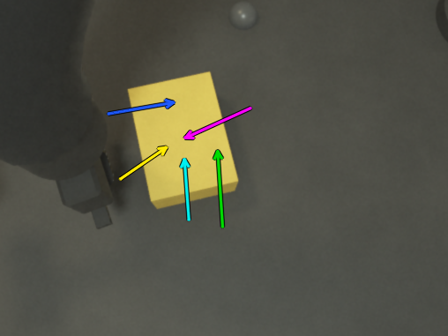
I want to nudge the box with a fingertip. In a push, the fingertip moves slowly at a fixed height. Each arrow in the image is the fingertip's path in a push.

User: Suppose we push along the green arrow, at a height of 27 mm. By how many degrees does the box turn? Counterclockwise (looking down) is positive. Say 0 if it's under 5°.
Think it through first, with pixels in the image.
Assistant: The push goes from (222, 226) to (217, 151).
In the image, it goes mostly up.
The center of mass is at (183, 141).
The push's line passes right of the center of mass.
Pushing up, right of the center of mass, turns it counterclockwise.
Answer: 24
